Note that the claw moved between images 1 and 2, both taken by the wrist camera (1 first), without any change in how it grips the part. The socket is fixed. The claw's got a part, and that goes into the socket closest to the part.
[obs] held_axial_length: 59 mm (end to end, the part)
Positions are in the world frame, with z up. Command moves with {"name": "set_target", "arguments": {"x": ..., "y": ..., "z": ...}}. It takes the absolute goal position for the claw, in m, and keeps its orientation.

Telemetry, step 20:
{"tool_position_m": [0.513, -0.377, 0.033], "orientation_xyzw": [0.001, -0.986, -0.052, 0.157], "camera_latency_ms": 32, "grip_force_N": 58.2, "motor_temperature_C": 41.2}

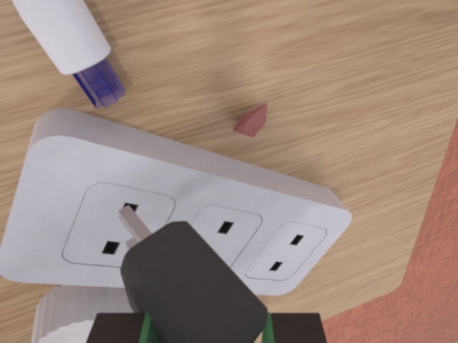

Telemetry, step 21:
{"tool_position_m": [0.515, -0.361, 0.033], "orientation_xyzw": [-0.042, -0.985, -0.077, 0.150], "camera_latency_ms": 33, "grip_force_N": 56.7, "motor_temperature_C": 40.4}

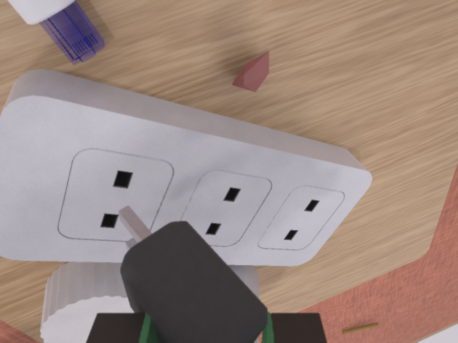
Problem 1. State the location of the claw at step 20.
[0.513, -0.377, 0.033]

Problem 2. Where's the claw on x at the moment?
0.515 m

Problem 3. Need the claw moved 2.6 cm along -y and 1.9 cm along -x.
{"name": "set_target", "arguments": {"x": 0.496, "y": -0.387, "z": 0.033}}
